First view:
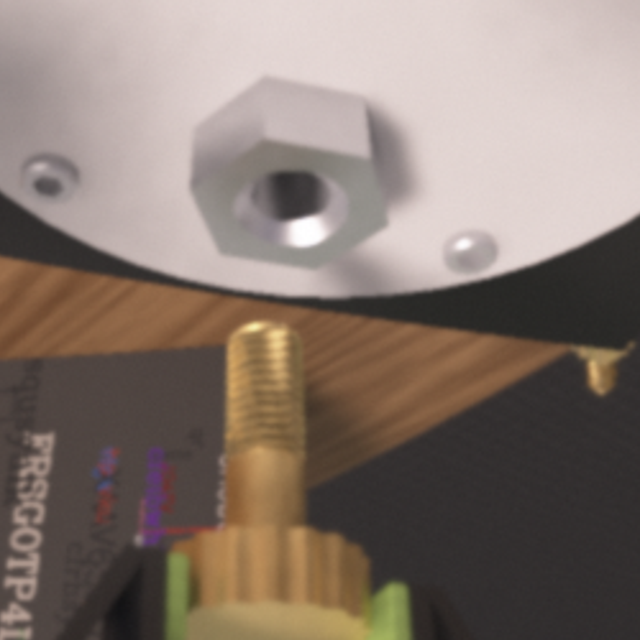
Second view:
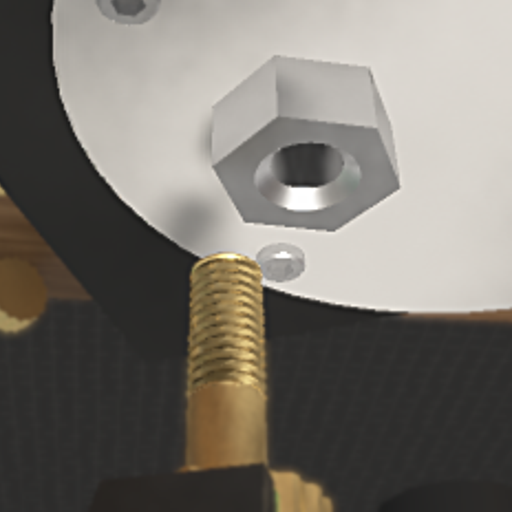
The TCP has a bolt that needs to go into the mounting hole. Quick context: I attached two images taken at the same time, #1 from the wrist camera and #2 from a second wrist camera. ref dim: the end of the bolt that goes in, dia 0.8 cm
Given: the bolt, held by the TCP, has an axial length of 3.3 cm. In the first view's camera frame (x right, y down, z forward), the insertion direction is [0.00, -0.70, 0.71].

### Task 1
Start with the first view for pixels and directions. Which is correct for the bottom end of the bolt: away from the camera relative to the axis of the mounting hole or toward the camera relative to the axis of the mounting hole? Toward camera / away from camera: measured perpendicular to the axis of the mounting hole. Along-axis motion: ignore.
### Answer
away
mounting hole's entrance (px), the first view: (291, 209)
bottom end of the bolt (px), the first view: (265, 341)
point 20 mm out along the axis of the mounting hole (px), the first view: (295, 368)
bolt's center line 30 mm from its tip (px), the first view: (265, 608)
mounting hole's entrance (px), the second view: (307, 177)
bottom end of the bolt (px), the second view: (226, 271)
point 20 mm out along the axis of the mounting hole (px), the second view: (318, 332)
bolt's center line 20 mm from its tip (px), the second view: (226, 449)
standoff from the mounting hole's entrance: 10.7 mm
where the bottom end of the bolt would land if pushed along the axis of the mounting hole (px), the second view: (226, 194)
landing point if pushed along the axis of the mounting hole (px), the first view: (264, 263)

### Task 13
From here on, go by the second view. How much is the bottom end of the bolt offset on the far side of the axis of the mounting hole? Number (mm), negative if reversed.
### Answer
2.6
